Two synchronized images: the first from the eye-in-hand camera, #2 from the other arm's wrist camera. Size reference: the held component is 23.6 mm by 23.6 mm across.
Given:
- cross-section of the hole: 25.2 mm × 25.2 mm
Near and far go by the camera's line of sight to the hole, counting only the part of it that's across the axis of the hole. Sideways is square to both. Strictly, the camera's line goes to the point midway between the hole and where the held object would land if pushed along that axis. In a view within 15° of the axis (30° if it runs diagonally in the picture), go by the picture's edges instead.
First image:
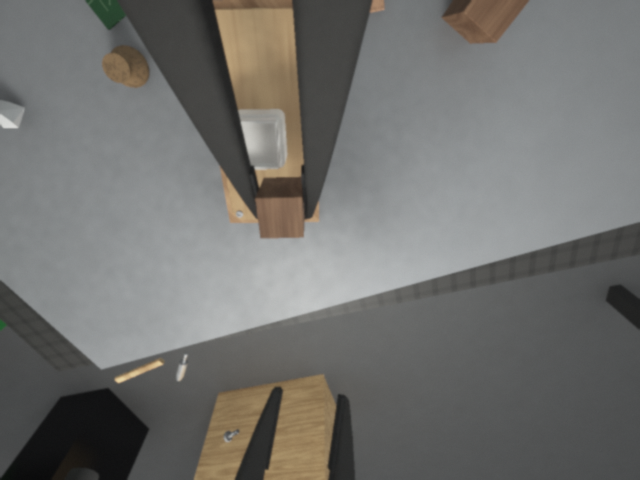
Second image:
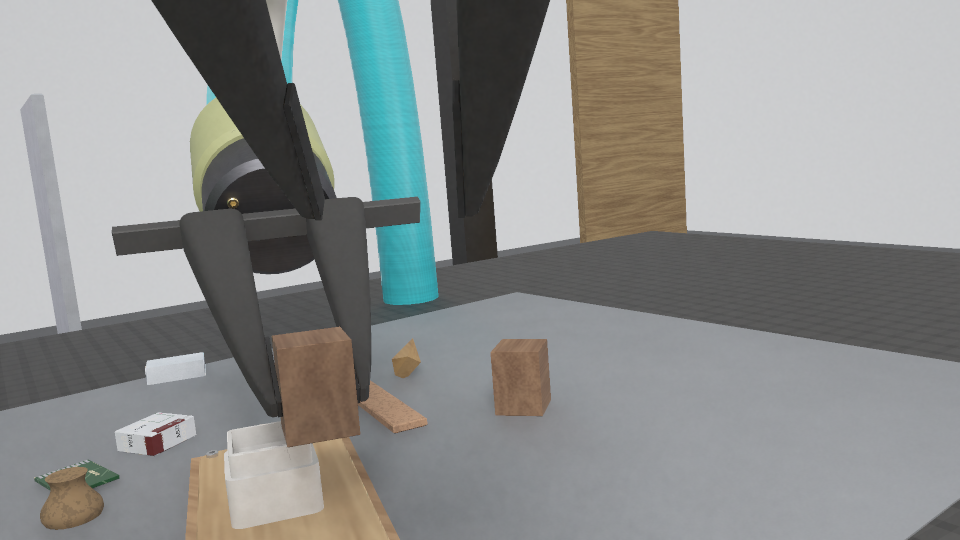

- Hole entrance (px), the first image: (254, 146)
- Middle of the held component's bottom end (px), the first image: (285, 195)
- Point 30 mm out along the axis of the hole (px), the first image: (244, 161)
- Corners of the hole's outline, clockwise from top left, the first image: (229, 124), (274, 123), (277, 166), (236, 167)
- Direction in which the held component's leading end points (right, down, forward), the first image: [-0.02, -0.50, 0.87]
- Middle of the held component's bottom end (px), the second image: (319, 430)
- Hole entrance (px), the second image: (267, 435)
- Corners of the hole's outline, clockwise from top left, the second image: (231, 430), (298, 418), (305, 440), (232, 453)
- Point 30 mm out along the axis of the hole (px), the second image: (257, 356)
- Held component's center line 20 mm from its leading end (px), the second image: (314, 373)
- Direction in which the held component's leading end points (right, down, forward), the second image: [0.07, 0.99, 0.13]
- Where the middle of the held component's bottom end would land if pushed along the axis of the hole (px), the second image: (322, 453)
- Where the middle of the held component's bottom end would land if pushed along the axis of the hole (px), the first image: (286, 190)

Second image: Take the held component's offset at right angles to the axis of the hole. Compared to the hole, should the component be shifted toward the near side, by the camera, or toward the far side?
Toward the far side, 27.3 mm.

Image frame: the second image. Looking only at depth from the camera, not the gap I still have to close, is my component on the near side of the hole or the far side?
It's on the near side.

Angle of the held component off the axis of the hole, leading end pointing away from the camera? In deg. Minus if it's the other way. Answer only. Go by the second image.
-1

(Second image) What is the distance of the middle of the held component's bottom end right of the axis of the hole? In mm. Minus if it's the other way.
18.0

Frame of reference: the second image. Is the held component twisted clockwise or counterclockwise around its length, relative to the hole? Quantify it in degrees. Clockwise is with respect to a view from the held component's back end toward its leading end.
0°

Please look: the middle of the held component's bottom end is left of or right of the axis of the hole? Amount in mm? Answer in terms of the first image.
26.9 mm right

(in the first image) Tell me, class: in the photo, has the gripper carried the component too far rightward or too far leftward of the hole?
It has carried it too far rightward.
